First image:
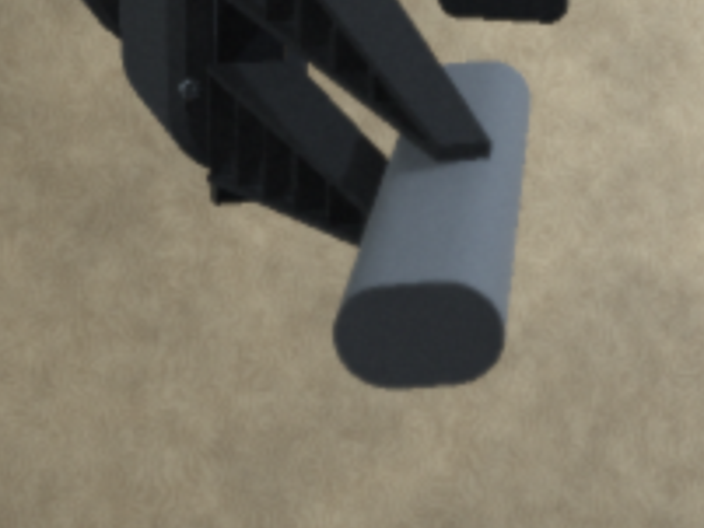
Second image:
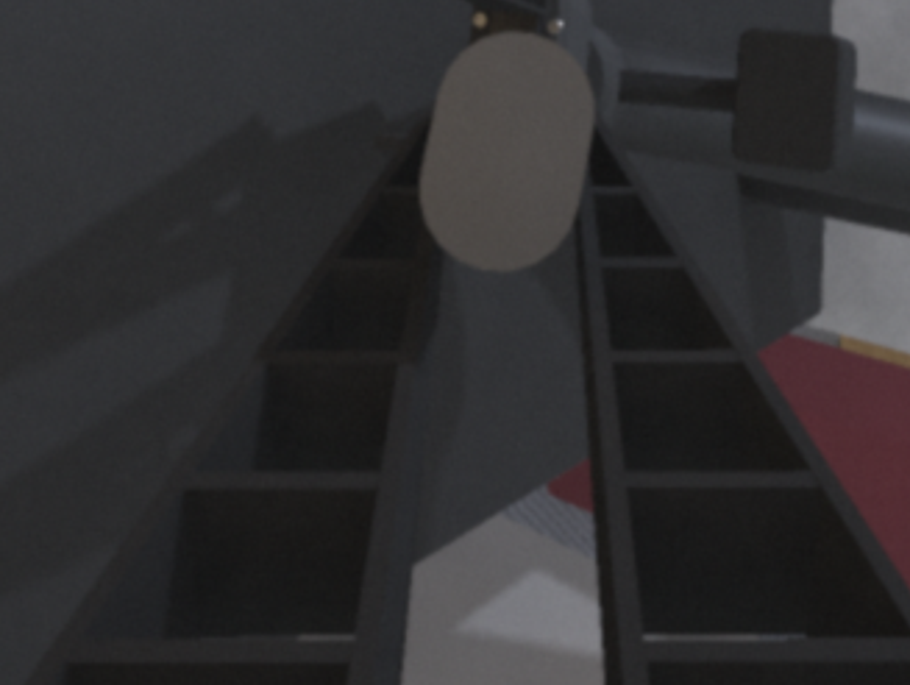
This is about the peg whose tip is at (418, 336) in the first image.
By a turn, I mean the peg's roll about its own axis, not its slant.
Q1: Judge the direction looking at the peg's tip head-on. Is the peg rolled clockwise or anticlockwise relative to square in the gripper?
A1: Anticlockwise
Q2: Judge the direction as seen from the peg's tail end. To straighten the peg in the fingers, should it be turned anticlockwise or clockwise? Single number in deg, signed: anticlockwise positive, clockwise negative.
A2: 12
